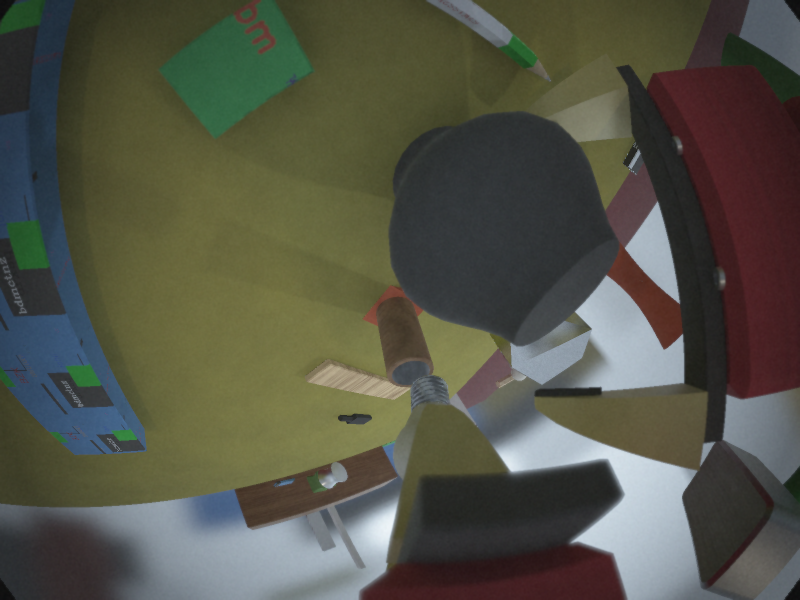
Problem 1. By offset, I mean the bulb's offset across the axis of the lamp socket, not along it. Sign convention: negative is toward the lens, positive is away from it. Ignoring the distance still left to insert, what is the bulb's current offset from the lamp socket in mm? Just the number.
1.5
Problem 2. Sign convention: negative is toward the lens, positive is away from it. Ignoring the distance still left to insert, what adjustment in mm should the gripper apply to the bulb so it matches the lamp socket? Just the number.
-1.5
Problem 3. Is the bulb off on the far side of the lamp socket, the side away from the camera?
Yes
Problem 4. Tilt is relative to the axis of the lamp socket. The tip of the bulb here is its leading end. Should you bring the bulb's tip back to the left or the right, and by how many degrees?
The left, 8°
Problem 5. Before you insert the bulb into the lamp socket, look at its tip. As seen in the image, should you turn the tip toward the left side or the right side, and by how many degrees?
The left side, 8 degrees
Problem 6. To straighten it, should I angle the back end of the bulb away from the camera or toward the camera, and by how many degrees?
Away from the camera, 13 degrees
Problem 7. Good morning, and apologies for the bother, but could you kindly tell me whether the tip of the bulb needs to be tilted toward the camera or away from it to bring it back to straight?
Toward
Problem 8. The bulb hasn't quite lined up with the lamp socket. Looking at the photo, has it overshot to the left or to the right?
It has overshot to the right.
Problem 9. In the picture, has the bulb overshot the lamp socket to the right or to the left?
It has overshot to the right.
